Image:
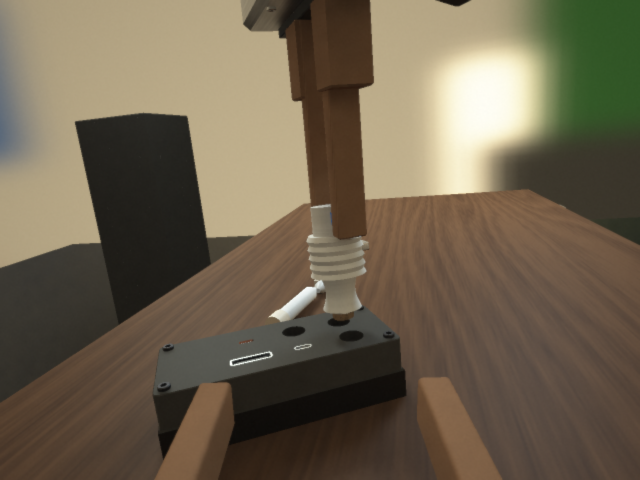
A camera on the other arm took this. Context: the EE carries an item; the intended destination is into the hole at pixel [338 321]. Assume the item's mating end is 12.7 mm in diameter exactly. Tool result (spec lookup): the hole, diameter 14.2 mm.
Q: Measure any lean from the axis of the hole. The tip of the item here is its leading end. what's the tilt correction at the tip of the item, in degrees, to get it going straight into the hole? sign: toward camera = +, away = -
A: -5°

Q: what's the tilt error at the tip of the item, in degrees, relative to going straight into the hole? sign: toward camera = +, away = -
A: +5°

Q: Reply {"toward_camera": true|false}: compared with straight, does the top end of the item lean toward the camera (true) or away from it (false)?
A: {"toward_camera": false}

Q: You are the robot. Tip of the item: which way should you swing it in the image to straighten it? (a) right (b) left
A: b

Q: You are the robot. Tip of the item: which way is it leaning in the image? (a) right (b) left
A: a

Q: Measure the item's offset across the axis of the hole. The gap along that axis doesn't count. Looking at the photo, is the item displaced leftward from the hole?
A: No

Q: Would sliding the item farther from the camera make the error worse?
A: No
